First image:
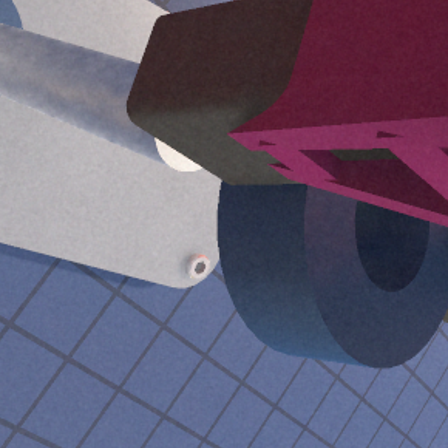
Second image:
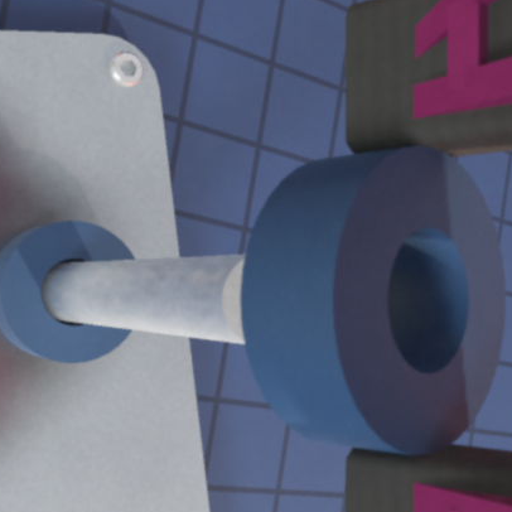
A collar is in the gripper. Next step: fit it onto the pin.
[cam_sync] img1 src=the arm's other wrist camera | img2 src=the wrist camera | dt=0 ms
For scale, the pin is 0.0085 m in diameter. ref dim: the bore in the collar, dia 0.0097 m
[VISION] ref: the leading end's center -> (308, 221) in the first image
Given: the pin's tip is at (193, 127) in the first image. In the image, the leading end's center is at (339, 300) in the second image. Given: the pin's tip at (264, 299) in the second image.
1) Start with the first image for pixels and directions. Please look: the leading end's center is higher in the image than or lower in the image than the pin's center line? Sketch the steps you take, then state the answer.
Leading end at (308, 221), pin at (193, 127)
Gap along the axis ≈ 18.4 mm
Pushed straight on, it lands at (170, 164)
Its miss has a component of 42.7 px down in the image
Scale that way ≈ 10.84 px/mm
Offset = 42.7 / 10.84 = 3.9 mm
Answer: Lower
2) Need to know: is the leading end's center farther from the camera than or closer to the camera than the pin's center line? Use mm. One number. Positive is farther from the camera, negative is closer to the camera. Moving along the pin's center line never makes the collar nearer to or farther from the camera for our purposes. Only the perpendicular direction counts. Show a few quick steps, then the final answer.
The first image: leading end at (308, 221), pin at (193, 127)
The second image: leading end at (339, 300), pin at (264, 299)
Let g be the gap along the axis, d the offset away from the first image's camera, and s the offset downward in the first image
s ≈ 3.9 mm
In the first image it looks 10.6 mm out along the axis: 0.62 g + 0.78 d - 0.03 s = 10.6
In the second image it looks -0.2 mm across the axis (down is positive): 0.98 d + 0.2 s = -0.2
Solving: g = 18.5 mm, d = -1.0 mm
Answer: -1.0
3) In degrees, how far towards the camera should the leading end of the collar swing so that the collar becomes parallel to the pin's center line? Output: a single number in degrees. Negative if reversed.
-2
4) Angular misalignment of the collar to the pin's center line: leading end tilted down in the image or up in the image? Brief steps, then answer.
Leading end at (308, 221)
10 mm back along its center line: (420, 224)
If it were straight, that would be at (407, 263)
The difference has a component of 41.2 px up in the image
At about 14.42 px/mm, that's 41.2 / 14.42 = 2.9 mm
Its tail end leans asin(2.9 / 10) = 17° that way, so its leading end points down in the image
Answer: Down
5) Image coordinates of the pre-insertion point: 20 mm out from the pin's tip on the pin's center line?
(349, 182)
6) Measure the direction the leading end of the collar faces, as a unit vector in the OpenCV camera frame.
[-0.78, 0.00, 0.63]
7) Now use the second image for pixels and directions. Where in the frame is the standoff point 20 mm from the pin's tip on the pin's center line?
(397, 305)
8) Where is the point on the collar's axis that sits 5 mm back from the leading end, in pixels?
(395, 300)
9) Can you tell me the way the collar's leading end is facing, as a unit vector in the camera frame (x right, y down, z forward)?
[-0.78, 0.00, 0.63]
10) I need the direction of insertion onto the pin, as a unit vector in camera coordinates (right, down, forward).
[-0.57, -0.02, 0.82]
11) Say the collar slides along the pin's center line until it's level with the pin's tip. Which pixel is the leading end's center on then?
(224, 296)
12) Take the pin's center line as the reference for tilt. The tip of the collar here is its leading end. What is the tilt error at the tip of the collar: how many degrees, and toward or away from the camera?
17° toward the camera
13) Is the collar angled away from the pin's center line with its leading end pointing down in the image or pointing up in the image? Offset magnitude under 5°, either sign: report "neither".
neither
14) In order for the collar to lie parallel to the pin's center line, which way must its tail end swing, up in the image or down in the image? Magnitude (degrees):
Down, 2°
